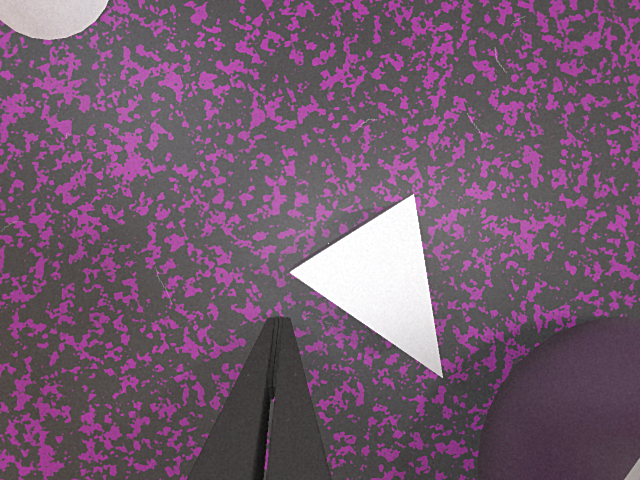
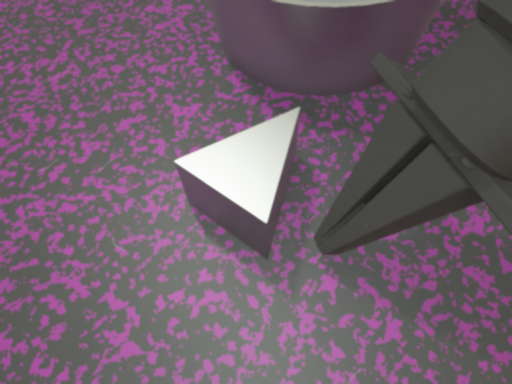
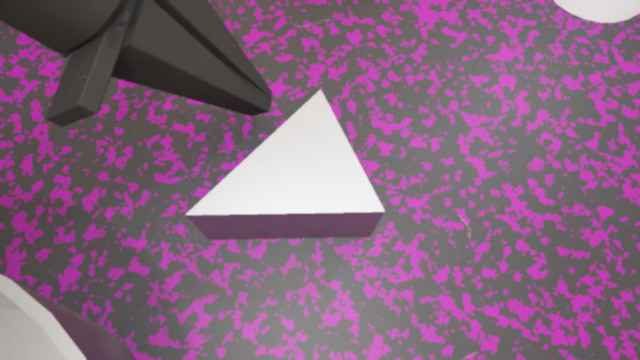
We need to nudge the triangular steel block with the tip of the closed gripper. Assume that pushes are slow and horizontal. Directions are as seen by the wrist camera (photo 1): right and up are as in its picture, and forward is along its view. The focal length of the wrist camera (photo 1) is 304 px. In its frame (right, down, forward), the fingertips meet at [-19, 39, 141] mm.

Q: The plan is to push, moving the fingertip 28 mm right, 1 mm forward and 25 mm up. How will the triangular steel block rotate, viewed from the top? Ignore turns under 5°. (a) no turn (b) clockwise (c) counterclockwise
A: b

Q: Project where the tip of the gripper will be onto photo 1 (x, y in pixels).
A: [339, 268]

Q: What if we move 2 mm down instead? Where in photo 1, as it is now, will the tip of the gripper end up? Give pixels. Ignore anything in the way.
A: [279, 327]

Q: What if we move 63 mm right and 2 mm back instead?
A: [417, 324]
